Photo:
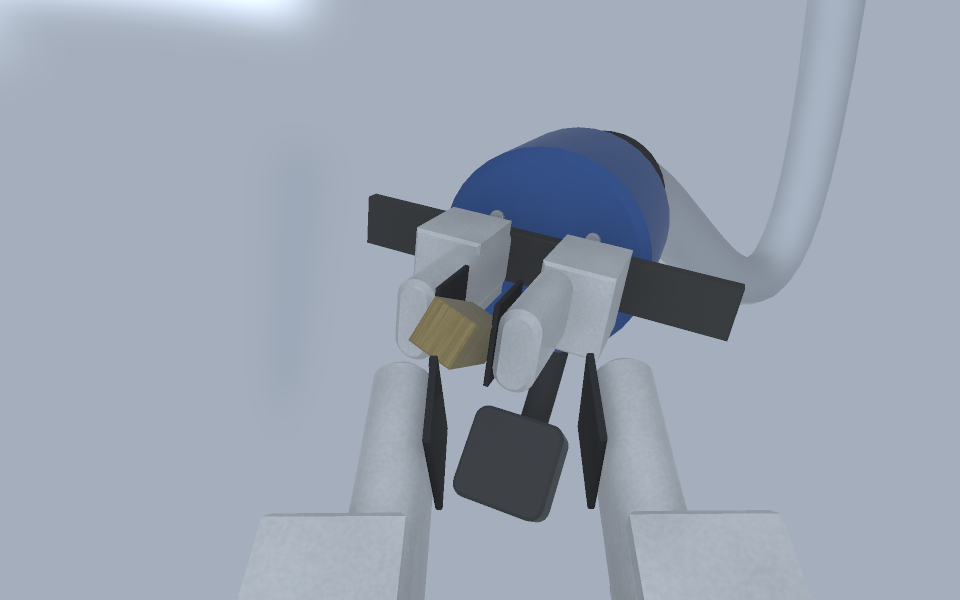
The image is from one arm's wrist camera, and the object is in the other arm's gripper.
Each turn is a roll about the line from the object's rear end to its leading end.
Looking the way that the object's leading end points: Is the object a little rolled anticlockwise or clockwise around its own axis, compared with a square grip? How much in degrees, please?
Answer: anticlockwise, 17°
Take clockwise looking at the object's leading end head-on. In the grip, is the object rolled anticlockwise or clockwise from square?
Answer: clockwise
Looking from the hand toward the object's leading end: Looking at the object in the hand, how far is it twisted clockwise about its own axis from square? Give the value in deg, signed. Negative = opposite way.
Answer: -17
